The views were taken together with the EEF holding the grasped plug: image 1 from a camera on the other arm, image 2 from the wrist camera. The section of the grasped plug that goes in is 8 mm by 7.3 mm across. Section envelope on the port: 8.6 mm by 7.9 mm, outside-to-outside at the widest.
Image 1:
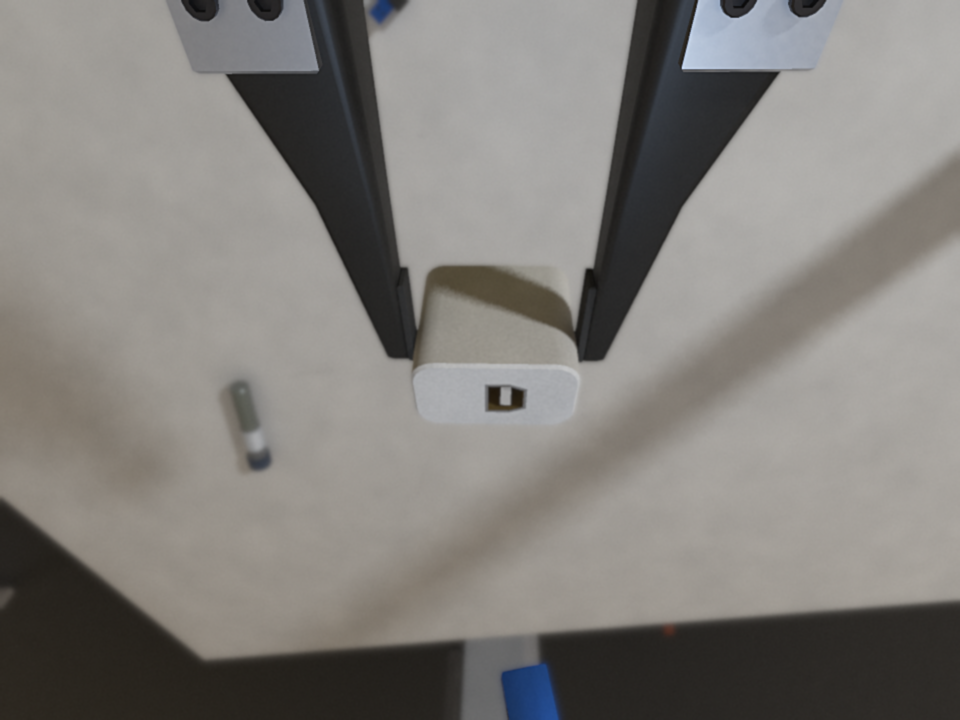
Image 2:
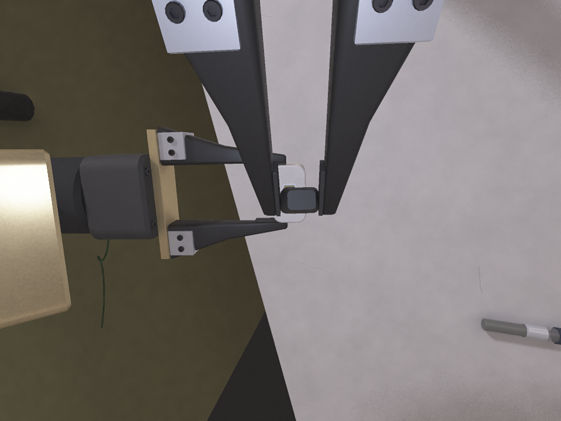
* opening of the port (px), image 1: [505, 398]
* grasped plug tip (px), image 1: [522, 669]
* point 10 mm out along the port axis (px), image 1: [505, 436]
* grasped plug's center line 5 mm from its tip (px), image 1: [529, 706]
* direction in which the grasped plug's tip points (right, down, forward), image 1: [-0.18, -0.79, 0.58]
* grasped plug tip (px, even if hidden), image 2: [294, 201]
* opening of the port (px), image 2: [289, 191]
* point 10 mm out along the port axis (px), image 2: [288, 193]
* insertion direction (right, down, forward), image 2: [0.06, -0.21, 0.98]
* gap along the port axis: 51.7 mm
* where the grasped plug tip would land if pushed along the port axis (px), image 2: [295, 186]
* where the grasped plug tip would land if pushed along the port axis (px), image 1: [516, 409]
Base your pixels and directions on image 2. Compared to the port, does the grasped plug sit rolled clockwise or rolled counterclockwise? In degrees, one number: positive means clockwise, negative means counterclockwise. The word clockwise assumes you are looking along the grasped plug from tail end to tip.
0
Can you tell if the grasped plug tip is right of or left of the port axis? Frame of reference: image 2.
right
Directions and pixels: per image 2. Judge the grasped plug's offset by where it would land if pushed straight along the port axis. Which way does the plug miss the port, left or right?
right
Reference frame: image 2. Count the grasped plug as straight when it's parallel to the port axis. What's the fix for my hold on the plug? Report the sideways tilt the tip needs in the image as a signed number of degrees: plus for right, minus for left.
5°
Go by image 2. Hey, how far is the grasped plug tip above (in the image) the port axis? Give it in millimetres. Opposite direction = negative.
+2.7
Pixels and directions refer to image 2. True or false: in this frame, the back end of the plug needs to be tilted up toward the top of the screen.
False
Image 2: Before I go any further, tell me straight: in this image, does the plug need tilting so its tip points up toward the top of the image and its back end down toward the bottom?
Yes
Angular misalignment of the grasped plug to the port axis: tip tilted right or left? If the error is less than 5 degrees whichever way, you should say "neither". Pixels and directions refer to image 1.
left
